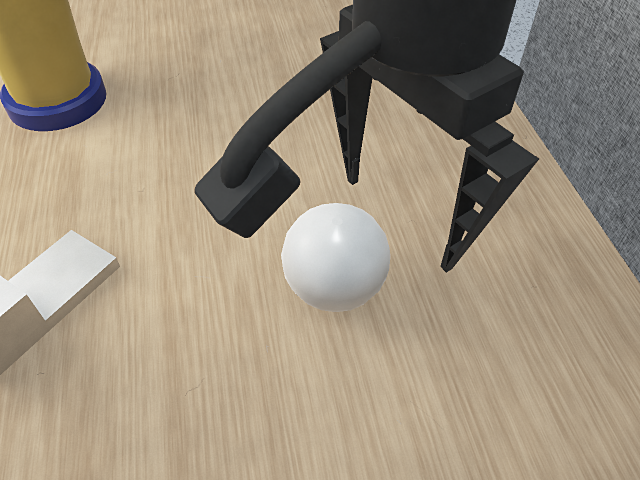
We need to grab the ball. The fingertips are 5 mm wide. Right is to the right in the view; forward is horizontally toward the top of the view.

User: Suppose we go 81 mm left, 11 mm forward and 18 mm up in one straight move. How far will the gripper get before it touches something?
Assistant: About 42 mm
